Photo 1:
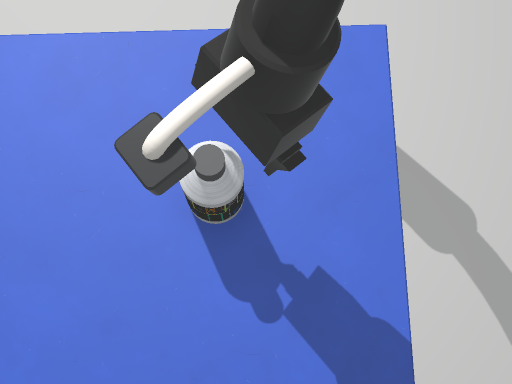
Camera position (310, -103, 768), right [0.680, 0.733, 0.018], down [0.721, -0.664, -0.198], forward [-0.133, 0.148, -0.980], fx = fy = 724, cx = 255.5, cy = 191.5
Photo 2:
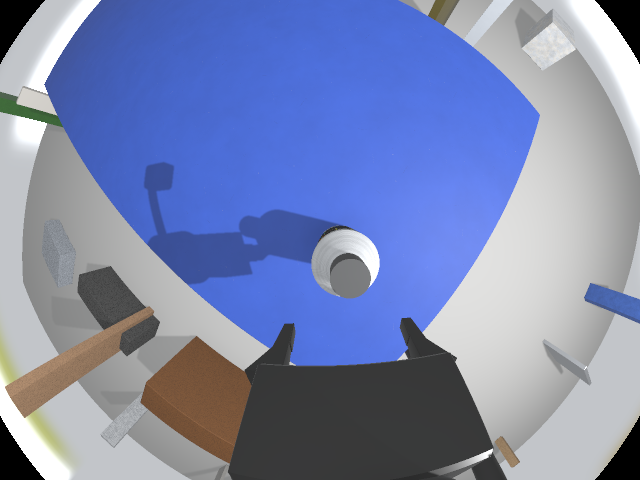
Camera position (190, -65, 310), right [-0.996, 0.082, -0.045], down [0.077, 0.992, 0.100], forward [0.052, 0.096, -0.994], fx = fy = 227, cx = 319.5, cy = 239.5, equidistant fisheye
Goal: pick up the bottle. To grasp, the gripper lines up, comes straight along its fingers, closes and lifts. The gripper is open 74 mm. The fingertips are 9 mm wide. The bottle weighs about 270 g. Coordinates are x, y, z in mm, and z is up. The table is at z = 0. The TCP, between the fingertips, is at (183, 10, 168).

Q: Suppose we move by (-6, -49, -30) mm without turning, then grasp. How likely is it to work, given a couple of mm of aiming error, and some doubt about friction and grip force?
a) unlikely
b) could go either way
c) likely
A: b
